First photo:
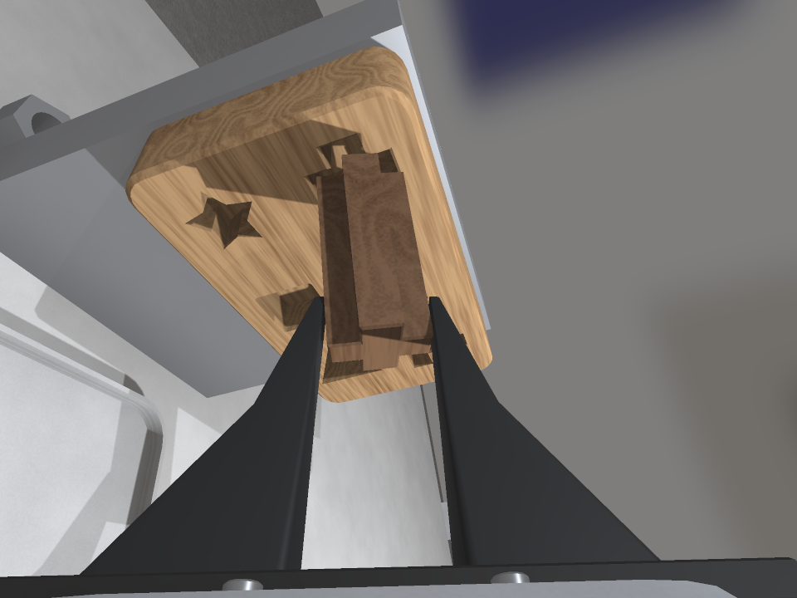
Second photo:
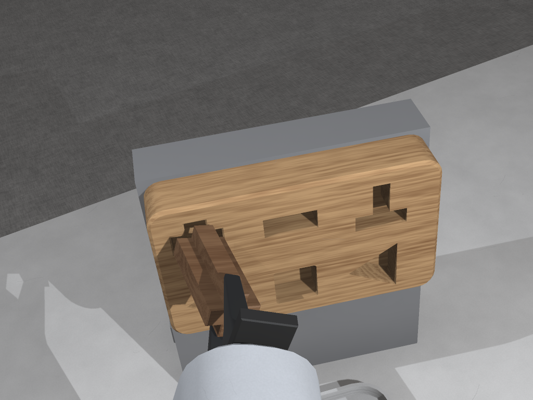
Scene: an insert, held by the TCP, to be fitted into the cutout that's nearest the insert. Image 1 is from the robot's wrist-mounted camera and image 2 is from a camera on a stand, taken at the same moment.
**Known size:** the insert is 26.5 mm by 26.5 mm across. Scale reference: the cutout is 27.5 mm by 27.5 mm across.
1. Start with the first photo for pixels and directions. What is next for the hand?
Swing the insert's back end 4° left and 10° toward the camera, pivoting on its tip. Twist it 20° counterclockwise, as seen from its back end. Shift the insert 1.7 mm left and 0.7 mm away from the camera. Then slide it straight in.
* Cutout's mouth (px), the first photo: [354, 179]
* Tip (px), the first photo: [360, 185]
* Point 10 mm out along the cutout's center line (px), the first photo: [355, 198]
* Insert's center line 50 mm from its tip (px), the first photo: [377, 326]
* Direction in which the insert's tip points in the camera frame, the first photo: [-0.13, -0.86, 0.48]
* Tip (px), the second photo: [198, 244]
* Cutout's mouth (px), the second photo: [198, 242]
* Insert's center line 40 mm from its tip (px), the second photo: [222, 293]
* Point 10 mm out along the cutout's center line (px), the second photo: [200, 254]
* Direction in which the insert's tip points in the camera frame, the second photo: [-0.36, -0.55, 0.75]
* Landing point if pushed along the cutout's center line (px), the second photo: [197, 239]
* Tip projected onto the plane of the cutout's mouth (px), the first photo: [359, 177]
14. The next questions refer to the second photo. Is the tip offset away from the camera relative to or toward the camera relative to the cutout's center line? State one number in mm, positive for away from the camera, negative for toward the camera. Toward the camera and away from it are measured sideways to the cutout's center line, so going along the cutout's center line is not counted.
-1.8
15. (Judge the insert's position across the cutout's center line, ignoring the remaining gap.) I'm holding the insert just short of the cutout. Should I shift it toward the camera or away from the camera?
I should shift it away from the camera.
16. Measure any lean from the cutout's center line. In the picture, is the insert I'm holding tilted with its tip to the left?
Yes
